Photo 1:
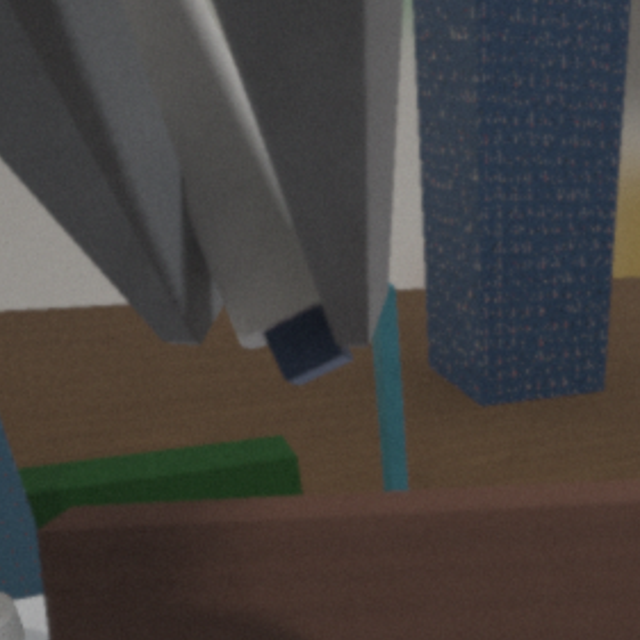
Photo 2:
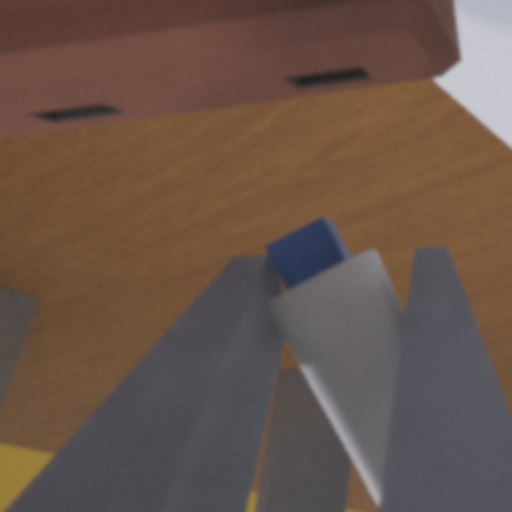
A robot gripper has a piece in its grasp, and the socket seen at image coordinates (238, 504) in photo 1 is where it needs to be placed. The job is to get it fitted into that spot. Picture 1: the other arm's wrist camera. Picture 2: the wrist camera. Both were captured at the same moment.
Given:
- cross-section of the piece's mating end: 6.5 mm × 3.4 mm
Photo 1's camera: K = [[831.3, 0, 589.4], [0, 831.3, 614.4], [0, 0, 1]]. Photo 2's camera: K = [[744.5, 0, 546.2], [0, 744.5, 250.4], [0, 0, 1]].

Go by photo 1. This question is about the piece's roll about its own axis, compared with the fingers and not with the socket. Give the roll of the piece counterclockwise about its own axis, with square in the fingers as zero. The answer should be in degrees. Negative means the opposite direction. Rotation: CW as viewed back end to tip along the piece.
1.0

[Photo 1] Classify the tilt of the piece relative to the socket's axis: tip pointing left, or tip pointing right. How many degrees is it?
right, 20.4°

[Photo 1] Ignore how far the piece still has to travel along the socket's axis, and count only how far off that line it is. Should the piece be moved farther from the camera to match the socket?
No

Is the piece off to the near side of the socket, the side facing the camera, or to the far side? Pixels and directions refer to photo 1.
far

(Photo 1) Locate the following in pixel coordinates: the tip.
[320, 371]

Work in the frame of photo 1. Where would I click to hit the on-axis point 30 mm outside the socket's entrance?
[208, 175]

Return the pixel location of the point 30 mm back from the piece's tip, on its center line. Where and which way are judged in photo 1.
[182, 78]

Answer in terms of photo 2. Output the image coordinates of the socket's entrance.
[329, 78]

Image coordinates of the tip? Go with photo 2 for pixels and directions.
[298, 232]

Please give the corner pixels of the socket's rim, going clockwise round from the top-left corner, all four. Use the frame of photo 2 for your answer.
[285, 78], [359, 67], [370, 78], [300, 88]

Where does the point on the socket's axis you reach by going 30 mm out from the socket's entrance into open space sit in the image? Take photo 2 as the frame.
[368, 397]

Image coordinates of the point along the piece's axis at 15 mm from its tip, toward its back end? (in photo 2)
[365, 363]

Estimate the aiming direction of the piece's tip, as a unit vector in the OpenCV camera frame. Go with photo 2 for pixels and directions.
[-0.47, -0.88, 0.07]

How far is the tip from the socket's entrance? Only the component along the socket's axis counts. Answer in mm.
13 mm

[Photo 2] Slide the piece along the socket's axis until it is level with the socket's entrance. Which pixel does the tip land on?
[283, 104]

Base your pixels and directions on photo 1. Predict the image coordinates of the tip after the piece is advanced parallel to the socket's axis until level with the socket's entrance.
[331, 503]
